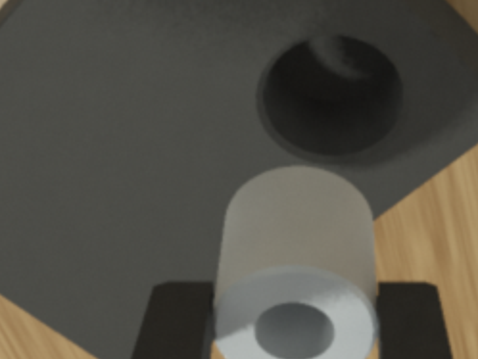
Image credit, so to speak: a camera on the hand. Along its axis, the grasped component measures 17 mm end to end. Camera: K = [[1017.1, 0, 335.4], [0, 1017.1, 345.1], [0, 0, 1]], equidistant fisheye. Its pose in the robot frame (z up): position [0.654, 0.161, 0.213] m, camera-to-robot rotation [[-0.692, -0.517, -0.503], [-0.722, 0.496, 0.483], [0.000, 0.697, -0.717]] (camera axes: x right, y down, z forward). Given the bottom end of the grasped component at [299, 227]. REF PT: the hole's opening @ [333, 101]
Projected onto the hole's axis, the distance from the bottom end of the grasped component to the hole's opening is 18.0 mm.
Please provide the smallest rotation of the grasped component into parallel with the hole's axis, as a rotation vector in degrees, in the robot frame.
[0, 0, 0]

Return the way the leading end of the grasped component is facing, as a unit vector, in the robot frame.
[0.00, 0.00, -1.00]

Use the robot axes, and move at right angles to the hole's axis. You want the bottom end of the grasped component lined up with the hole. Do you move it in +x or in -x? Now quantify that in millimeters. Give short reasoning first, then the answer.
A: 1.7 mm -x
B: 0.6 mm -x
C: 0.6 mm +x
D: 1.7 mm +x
Move right ≈ 3.7 mm, along [-0.72, -0.70, 0.00]
Move away from the camera ≈ -6.3 mm, along [-0.70, 0.72, 0.00]
x: 3.7 × -0.72 + -6.3 × -0.7 = 1.7 mm
Answer: D

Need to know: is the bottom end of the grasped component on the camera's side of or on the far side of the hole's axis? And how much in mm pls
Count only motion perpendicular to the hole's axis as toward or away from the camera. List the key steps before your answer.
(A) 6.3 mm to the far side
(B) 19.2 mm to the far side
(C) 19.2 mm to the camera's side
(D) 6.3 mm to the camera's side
Leading end at [299, 227], hole at [333, 101]
Gap along the axis ≈ 18.0 mm
Pushed straight in, it lands at [303, 142]
Its miss has a component of 42.2 px away from the camera
Scale that way ≈ 6.67 px/mm
Offset = 42.2 / 6.67 = 6.3 mm
Answer: A

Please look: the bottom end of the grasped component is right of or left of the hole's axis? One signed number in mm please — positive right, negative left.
-3.7

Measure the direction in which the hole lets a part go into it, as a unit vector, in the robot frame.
[0.00, 0.00, -1.00]

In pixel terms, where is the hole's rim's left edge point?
[262, 99]

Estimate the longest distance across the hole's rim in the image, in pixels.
141

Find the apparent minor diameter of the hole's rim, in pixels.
120

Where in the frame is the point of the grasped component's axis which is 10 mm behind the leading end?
[296, 284]

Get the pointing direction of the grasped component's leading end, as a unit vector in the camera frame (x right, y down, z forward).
[0.00, -0.70, 0.72]

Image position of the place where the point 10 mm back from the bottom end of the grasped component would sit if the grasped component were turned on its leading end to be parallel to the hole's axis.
[296, 284]
